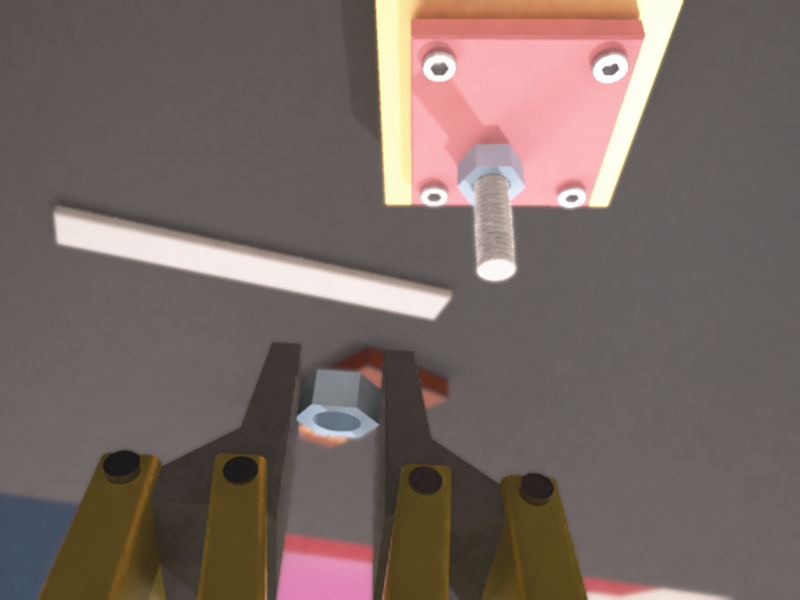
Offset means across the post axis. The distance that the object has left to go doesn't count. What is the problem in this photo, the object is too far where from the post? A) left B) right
A
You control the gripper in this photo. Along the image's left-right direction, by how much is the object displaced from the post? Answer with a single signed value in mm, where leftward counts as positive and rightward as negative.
+29.1 mm
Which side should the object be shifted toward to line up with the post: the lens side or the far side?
the far side
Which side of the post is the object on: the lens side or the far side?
the lens side
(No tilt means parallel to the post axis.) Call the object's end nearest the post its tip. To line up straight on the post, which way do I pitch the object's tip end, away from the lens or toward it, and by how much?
Toward the lens, 2°
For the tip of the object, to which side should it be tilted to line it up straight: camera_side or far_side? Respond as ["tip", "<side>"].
["tip", "camera_side"]
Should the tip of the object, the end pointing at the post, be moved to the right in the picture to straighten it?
No
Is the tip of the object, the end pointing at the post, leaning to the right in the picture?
Yes
